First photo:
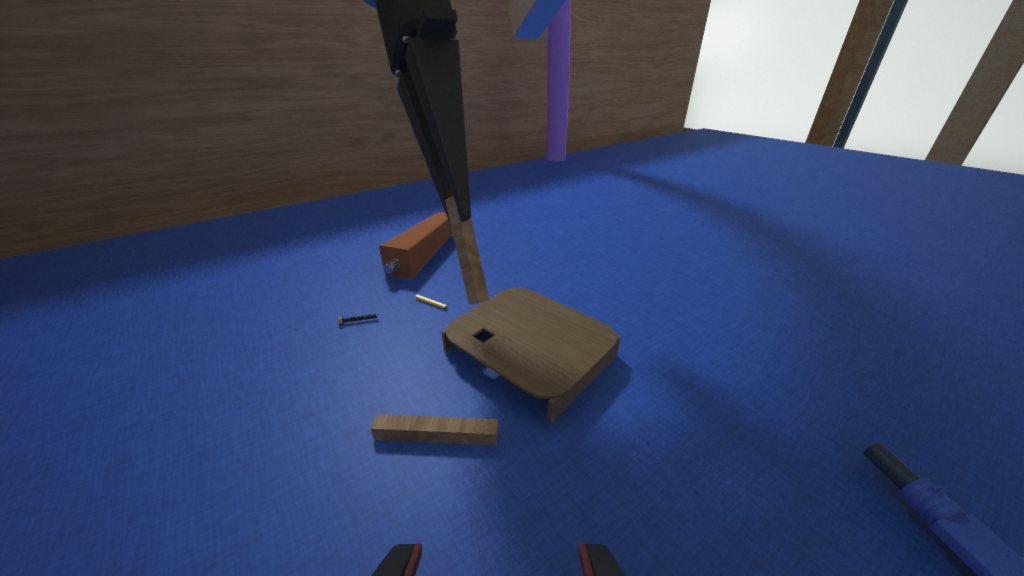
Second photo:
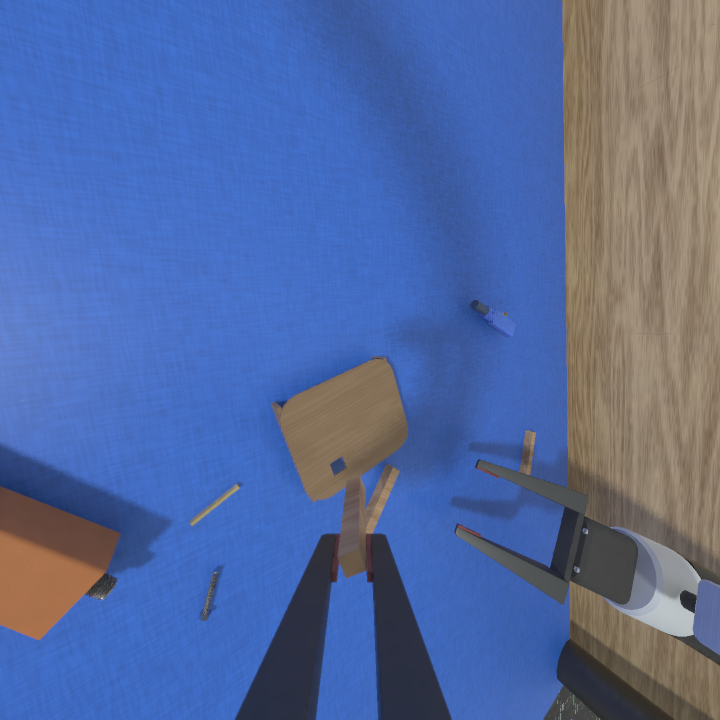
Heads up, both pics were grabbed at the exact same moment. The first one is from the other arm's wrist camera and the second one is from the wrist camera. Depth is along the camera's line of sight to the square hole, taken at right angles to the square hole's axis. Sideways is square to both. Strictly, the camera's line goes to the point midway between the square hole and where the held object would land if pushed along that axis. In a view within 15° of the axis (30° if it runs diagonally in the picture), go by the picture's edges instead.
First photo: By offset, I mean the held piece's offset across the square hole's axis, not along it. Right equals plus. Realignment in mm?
1.5 mm
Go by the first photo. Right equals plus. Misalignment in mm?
-1.5 mm
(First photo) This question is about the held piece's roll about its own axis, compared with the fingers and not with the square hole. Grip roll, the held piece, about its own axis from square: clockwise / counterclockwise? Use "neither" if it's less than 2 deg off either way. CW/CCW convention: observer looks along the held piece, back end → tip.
Counterclockwise
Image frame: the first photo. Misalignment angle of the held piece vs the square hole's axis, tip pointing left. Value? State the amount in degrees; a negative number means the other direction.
-9
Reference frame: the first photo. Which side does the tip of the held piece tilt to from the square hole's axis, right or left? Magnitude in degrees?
9 deg right
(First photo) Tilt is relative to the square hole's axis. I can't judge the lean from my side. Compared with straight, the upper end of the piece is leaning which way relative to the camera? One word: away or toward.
away
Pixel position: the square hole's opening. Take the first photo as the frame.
(483, 335)
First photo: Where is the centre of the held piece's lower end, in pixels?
(479, 302)
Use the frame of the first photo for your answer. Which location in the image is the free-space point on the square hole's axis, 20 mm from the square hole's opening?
(482, 311)
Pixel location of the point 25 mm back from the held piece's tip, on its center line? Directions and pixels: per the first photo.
(470, 265)
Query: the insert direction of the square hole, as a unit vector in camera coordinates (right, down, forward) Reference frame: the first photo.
[0.01, 0.85, 0.53]
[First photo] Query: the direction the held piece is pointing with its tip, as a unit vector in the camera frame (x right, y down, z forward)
[0.22, 0.98, 0.04]
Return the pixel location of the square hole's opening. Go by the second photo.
(338, 466)
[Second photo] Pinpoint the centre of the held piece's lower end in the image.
(355, 484)
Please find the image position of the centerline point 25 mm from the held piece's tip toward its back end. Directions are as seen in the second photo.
(354, 504)
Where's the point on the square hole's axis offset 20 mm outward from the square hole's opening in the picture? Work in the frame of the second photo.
(351, 477)
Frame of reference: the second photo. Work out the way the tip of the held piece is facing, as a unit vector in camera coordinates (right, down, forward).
[0.00, 0.00, 1.00]
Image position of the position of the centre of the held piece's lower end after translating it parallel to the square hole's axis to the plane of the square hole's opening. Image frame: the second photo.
(338, 468)
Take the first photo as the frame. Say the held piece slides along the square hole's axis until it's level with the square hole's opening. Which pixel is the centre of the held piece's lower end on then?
(481, 335)
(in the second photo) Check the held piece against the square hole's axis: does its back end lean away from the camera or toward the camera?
Toward
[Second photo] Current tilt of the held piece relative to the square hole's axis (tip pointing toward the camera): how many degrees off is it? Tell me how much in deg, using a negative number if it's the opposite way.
-25
